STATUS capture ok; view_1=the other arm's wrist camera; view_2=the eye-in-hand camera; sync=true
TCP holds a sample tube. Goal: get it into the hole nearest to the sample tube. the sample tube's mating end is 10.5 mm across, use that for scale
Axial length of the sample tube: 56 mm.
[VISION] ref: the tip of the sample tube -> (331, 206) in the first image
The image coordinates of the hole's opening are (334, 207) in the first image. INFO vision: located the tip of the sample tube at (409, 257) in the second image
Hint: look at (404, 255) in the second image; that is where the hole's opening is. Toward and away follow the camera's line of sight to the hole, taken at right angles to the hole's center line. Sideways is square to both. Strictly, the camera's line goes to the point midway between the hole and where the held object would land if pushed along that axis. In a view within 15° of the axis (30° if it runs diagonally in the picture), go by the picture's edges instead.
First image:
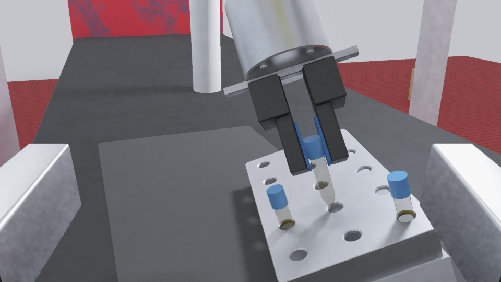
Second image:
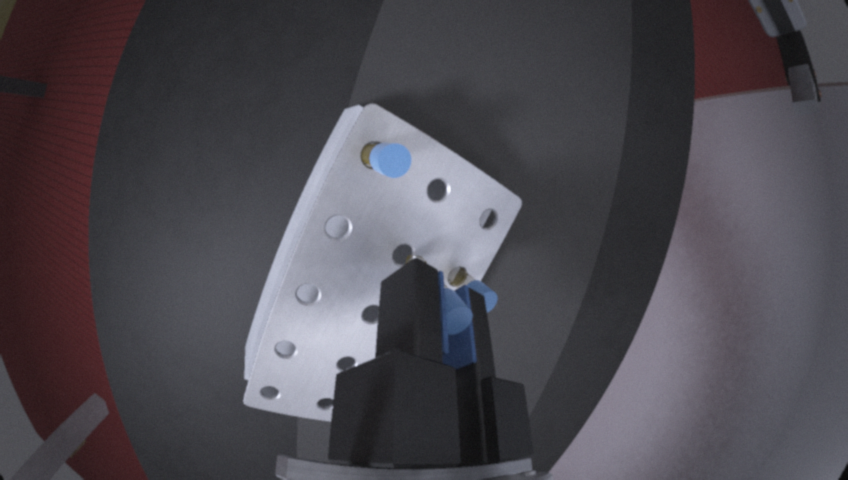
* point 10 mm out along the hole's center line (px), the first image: (331, 196)
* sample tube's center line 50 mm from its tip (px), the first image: (313, 145)
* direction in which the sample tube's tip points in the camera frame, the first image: [0.31, 0.90, 0.31]
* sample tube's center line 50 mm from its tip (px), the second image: (450, 312)
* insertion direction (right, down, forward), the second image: [-0.38, -0.31, 0.87]
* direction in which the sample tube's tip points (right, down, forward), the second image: [-0.34, -0.36, 0.87]
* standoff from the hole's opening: 1.8 mm
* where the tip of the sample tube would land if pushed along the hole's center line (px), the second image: (408, 255)
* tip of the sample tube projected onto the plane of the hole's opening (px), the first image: (332, 208)
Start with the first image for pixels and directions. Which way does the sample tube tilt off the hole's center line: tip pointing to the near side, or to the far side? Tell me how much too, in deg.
near side, 4 deg
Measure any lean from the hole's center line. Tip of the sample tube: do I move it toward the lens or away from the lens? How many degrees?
Away from the lens, 4°
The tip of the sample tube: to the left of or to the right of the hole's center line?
left
